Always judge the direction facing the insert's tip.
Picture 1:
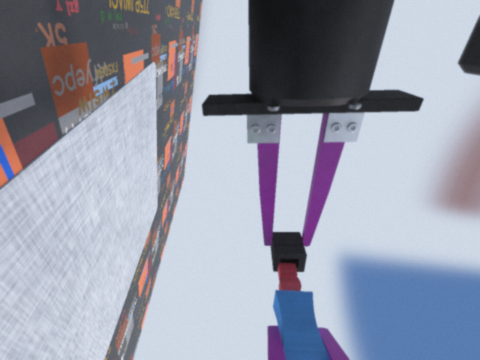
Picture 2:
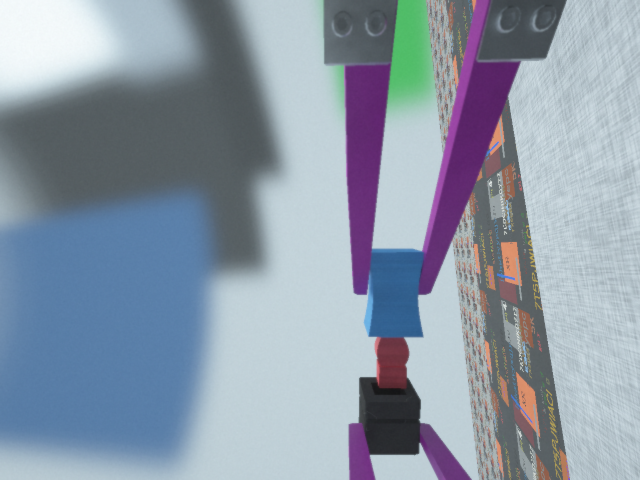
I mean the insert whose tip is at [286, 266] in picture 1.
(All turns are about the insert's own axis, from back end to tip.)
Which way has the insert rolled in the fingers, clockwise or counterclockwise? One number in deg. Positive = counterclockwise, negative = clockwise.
1
